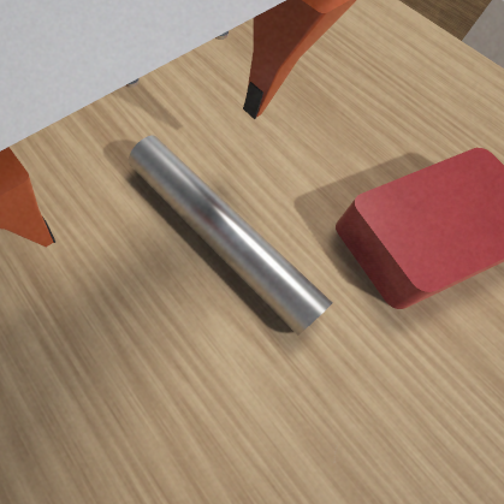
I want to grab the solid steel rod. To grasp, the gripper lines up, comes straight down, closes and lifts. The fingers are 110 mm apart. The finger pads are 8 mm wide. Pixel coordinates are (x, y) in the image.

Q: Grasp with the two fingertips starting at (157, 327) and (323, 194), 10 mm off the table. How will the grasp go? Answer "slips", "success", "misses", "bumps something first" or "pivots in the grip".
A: success
